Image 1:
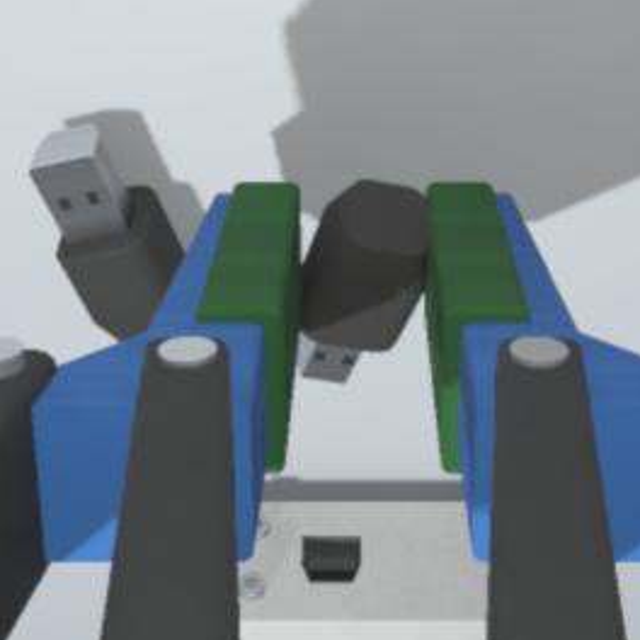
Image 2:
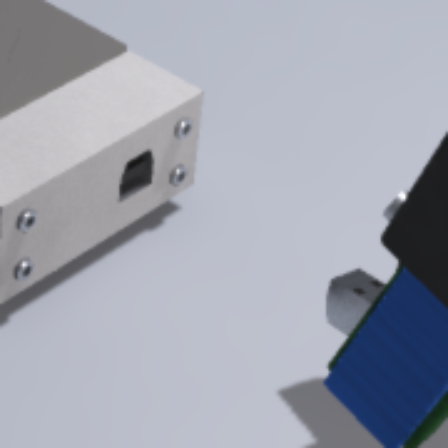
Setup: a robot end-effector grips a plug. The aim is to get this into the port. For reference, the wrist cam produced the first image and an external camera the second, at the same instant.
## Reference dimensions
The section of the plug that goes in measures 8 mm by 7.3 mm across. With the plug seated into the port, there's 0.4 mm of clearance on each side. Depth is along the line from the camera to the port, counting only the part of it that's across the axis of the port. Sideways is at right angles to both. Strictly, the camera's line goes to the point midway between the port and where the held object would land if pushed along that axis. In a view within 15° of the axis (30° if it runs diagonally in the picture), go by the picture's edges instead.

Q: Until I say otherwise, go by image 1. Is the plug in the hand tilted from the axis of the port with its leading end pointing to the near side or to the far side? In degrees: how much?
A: 13° to the far side
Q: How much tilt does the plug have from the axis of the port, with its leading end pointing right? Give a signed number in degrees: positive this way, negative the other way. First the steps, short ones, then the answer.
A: Leading end at (323, 356)
20 mm back along its center line: (365, 266)
If it were straight, that would be at (320, 234)
The difference has a component of 44.1 px right
At about 8.85 px/mm, that's 44.1 / 8.85 = 5.0 mm
Its back end leans asin(5.0 / 20) = 14° that way, so its leading end points left
=> -14
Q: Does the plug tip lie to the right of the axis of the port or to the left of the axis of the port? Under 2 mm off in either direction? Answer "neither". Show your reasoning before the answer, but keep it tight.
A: Leading end at (323, 356), port at (331, 559)
Gap along the axis ≈ 43.4 mm
Pushed straight in, it lands at (329, 564)
Its miss has a component of 1.9 px left
Scale that way ≈ 6.89 px/mm
Offset = 1.9 / 6.89 = 0.3 mm
=> neither
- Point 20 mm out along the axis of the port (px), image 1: (329, 471)
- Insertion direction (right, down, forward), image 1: [0.00, 0.78, 0.63]
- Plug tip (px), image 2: (344, 293)
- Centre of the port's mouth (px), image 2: (136, 174)
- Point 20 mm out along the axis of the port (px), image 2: (227, 228)
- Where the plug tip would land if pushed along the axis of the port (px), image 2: (138, 170)
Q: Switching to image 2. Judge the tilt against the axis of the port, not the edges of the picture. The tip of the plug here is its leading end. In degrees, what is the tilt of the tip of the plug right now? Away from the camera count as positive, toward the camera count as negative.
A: +19°
